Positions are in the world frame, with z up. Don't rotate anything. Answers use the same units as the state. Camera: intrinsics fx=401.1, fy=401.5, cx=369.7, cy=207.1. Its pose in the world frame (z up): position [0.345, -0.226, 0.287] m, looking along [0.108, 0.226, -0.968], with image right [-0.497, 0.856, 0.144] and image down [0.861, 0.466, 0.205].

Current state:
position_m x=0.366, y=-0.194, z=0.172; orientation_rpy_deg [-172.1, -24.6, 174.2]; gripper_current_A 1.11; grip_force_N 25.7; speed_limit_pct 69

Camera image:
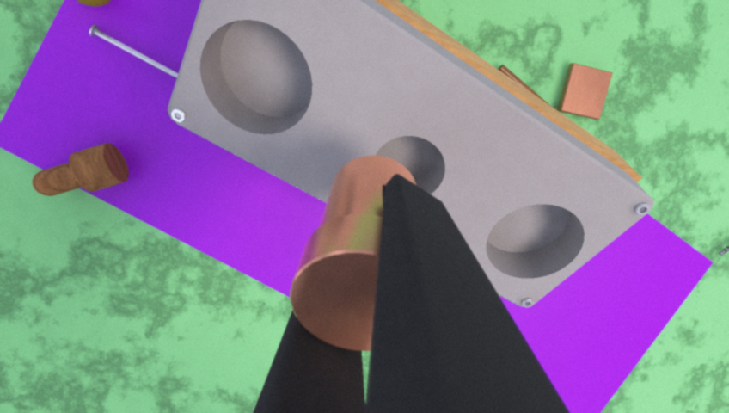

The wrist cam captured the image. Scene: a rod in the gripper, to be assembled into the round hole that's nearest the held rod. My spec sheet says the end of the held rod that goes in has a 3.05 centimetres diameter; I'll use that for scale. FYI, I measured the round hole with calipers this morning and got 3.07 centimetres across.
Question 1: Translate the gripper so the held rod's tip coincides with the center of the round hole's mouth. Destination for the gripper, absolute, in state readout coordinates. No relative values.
x=0.353, y=-0.181, z=0.149

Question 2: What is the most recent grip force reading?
25.7 N
